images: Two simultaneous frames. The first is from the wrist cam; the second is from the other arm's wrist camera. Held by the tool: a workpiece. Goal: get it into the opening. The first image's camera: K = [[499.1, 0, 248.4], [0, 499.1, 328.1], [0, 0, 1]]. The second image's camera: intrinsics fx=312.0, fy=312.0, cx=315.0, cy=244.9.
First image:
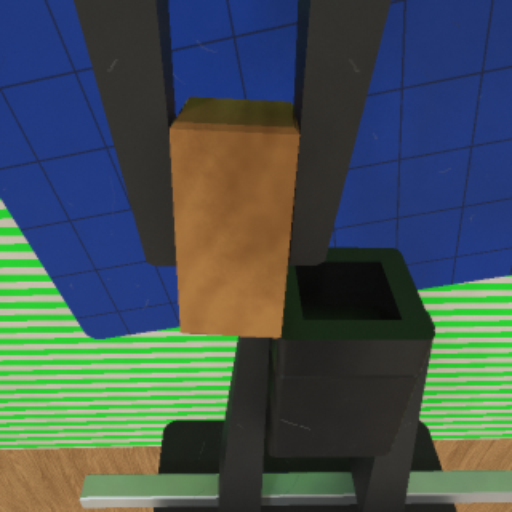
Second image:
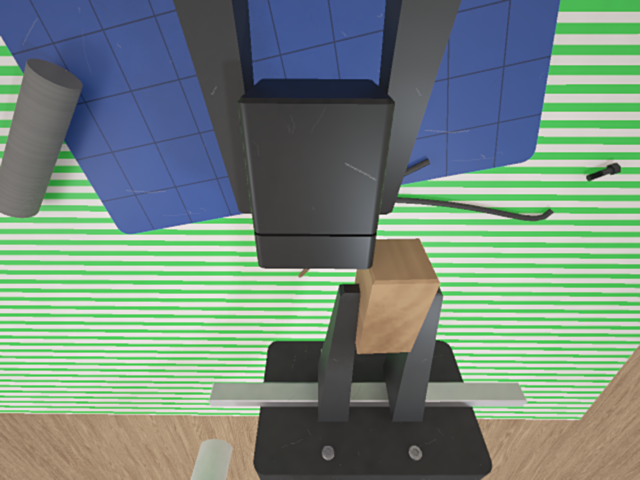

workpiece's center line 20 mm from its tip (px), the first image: (235, 206)
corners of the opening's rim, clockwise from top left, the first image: (294, 261), (380, 261), (402, 320), (303, 320)
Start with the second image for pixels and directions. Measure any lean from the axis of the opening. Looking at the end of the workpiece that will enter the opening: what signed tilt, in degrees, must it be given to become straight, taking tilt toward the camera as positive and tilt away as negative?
-7°
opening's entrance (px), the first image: (344, 288)
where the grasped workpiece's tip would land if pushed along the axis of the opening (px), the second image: (399, 254)
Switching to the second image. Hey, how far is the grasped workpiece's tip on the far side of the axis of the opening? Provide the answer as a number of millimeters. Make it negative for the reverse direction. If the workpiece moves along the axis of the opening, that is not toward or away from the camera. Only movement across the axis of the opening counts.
-4.4
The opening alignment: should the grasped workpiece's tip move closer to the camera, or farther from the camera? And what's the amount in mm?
4.4 mm farther
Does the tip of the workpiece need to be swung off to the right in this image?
No.
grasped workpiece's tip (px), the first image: (233, 310)
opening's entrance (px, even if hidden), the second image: (315, 237)
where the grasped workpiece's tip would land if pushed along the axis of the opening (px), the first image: (233, 315)
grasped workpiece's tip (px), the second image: (398, 257)
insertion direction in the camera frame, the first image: [-0.02, 0.73, 0.69]
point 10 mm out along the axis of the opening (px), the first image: (353, 246)
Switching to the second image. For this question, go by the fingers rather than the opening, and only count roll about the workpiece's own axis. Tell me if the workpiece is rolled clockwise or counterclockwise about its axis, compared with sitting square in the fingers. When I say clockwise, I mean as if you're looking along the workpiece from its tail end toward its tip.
clockwise
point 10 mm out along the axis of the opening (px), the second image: (315, 264)
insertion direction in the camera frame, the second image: [0.01, -0.82, -0.57]
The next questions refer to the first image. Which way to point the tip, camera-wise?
Away from the camera.
